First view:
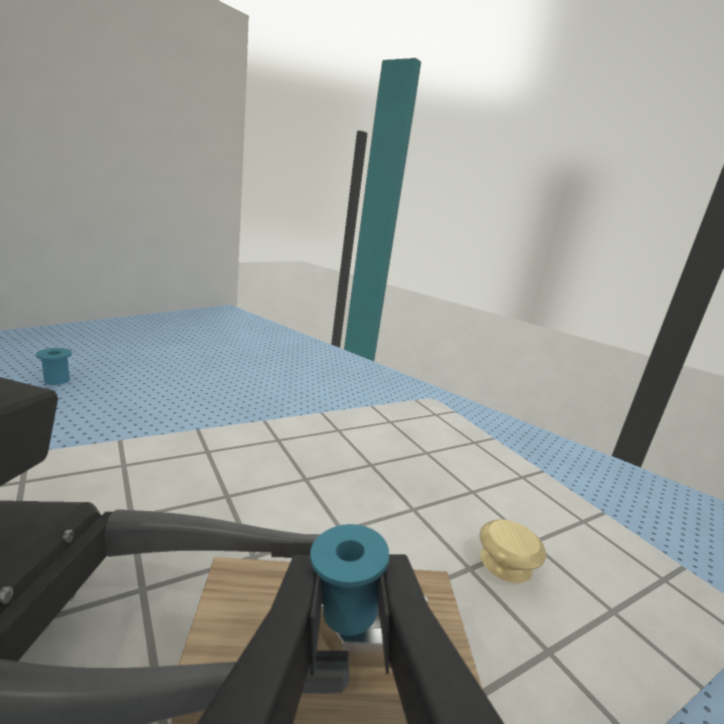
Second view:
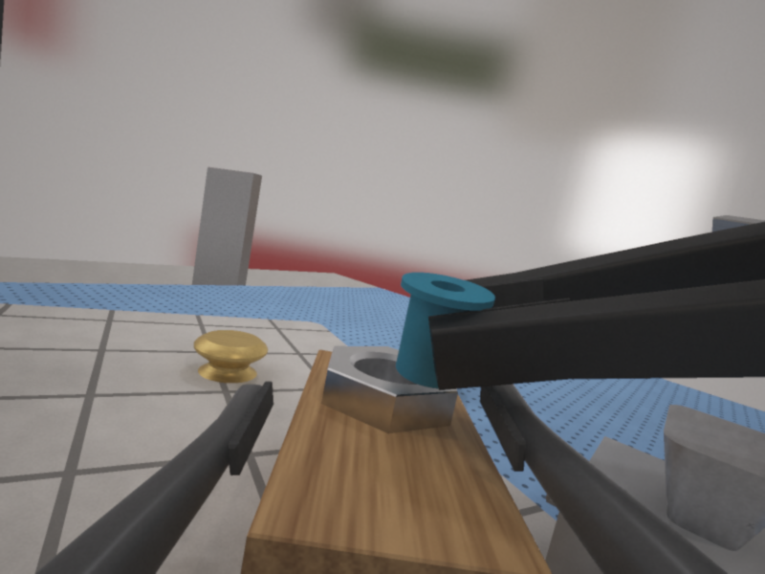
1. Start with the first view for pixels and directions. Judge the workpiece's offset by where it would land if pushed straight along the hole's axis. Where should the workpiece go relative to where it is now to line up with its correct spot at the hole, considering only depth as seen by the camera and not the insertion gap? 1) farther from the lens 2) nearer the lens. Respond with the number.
1
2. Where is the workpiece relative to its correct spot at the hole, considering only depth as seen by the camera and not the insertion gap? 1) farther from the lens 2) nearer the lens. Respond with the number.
2
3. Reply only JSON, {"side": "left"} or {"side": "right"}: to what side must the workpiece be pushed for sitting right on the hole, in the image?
{"side": "right"}
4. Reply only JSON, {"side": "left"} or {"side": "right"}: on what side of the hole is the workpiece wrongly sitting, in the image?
{"side": "left"}
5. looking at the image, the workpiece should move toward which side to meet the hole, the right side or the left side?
the right side
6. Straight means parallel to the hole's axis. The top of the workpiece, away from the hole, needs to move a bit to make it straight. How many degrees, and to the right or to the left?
7° to the right
